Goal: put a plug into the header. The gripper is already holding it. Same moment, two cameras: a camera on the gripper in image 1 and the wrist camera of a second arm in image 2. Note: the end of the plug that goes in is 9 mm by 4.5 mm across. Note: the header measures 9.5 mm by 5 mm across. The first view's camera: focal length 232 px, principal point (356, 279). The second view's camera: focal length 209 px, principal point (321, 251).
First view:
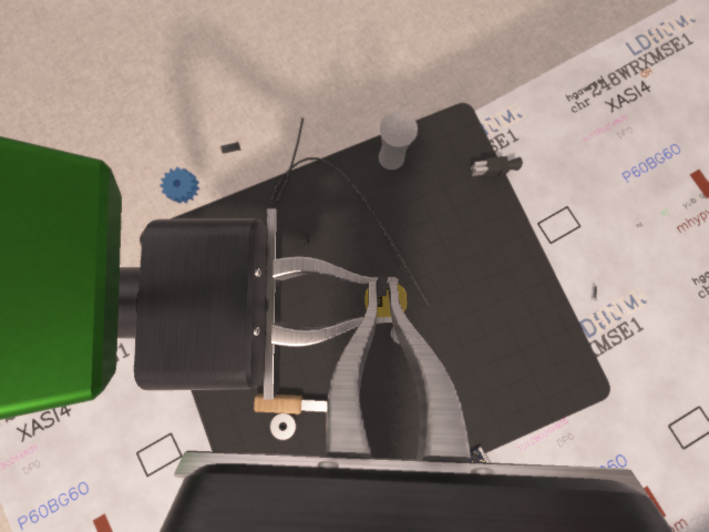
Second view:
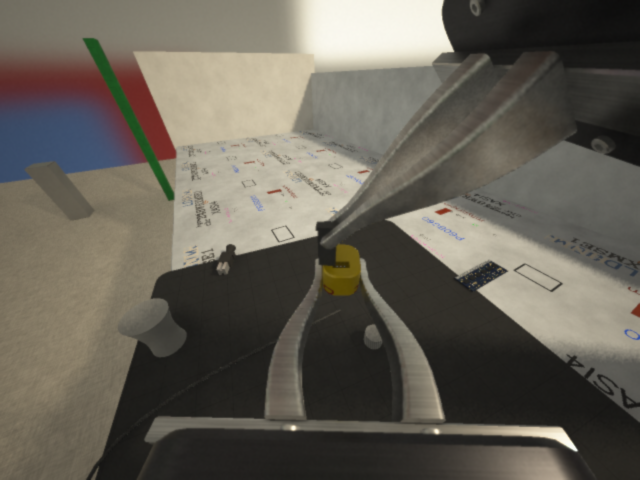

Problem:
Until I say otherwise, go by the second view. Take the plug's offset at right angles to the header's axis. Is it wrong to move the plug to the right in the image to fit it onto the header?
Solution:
No

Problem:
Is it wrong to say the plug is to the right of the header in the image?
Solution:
Yes
